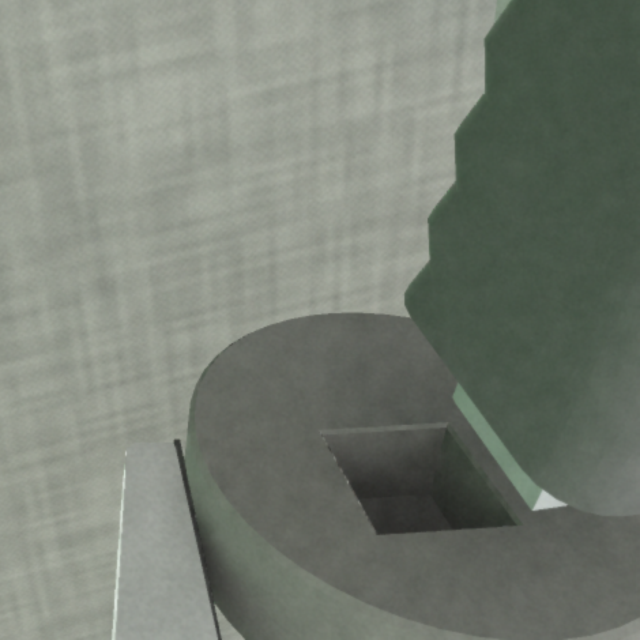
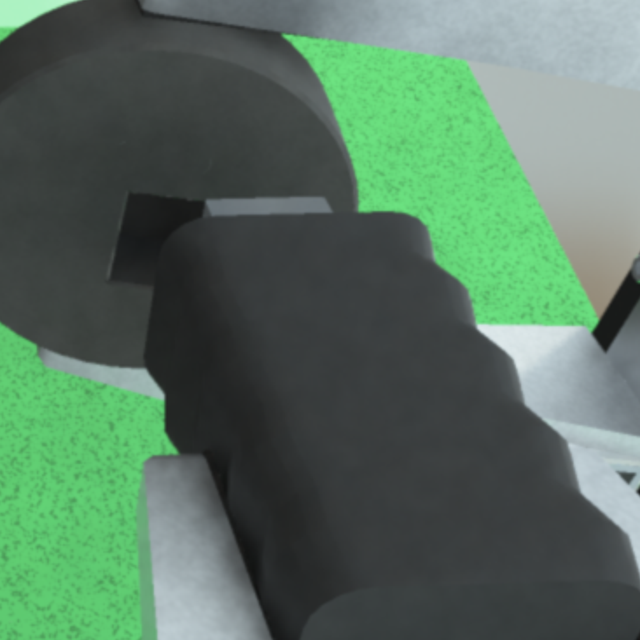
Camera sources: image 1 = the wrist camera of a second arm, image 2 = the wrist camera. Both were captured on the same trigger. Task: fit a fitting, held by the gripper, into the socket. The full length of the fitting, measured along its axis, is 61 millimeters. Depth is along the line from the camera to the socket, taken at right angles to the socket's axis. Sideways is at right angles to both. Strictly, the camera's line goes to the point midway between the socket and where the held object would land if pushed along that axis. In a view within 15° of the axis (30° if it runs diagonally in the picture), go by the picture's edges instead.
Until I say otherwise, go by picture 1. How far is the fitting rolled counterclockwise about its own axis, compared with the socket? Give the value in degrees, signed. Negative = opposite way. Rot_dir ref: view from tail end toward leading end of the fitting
5
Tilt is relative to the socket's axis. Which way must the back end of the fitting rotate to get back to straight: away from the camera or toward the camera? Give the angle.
Away from the camera, 7°
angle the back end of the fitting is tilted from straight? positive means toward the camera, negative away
+7°
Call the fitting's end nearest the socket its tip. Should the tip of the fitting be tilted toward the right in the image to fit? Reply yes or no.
yes
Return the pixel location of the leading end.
x=552, y=445
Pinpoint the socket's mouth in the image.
x=414, y=474
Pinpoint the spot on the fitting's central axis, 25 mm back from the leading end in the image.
x=633, y=276
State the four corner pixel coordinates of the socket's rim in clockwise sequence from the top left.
x=323, y=432, x=446, y=424, x=518, y=522, x=378, y=532
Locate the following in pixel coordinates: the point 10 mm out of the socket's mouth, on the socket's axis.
x=430, y=410
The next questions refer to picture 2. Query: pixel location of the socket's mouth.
x=176, y=246
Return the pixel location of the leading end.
x=254, y=241
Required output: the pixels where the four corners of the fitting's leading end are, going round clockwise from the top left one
x=206, y=199, x=319, y=196, x=299, y=282, x=192, y=284
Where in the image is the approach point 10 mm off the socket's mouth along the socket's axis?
x=183, y=292
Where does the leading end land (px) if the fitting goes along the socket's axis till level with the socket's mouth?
x=243, y=195
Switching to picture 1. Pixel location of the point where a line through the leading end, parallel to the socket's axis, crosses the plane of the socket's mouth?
x=531, y=514
